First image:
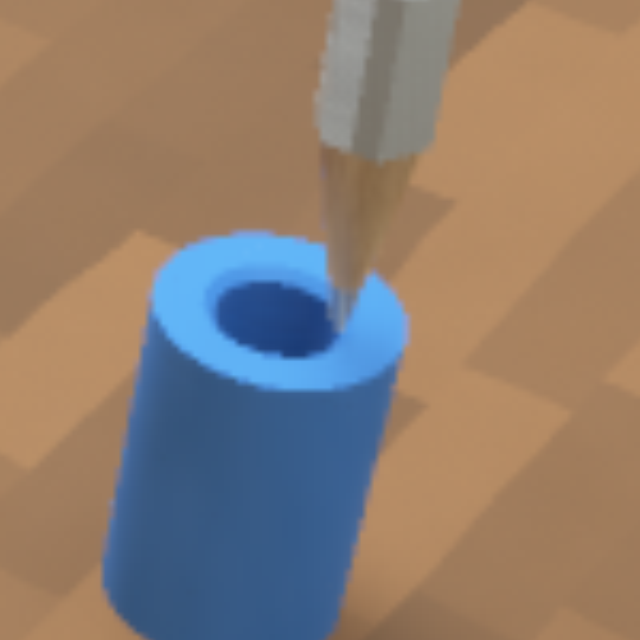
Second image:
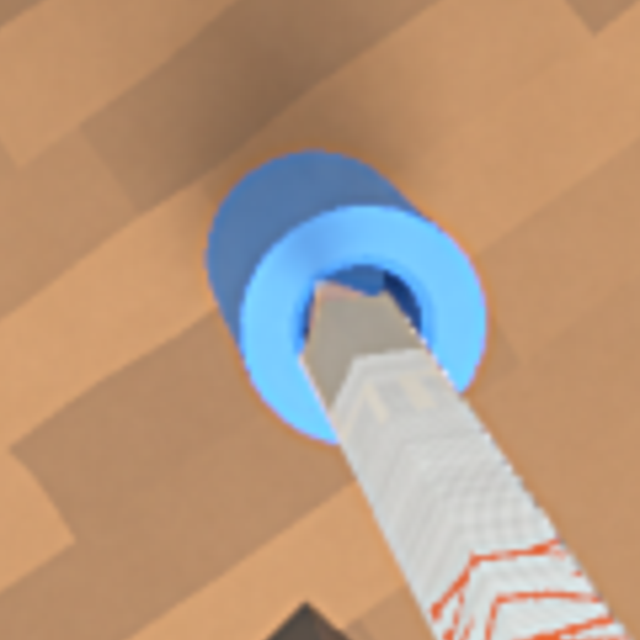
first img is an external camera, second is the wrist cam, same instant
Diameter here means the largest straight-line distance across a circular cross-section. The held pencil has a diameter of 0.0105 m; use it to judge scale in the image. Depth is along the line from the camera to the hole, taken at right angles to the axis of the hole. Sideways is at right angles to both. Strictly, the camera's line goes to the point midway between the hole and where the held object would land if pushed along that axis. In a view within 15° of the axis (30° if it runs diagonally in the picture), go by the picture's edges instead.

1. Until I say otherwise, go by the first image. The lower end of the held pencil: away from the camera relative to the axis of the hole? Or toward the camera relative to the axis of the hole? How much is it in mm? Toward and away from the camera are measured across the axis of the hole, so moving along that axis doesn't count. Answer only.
Toward, 1.2 mm

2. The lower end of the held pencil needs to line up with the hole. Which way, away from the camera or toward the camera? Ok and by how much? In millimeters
Away, 1.2 mm

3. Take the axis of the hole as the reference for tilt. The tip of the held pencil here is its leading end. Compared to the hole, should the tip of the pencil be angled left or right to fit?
Left.

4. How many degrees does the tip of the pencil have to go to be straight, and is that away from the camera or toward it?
2.3°, away from the camera

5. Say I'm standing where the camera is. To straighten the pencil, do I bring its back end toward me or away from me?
Toward
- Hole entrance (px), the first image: [278, 310]
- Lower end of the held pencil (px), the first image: [338, 329]
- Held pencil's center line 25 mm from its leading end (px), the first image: [379, 91]
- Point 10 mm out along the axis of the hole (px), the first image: [297, 221]
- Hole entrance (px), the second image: [363, 326]
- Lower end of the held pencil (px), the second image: [322, 285]
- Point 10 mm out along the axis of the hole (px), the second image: [381, 351]
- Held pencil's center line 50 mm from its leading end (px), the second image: [429, 464]
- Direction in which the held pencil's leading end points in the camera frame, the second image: [-0.07, -0.23, 0.97]
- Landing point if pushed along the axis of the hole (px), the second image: [322, 285]
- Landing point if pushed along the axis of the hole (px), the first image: [337, 331]
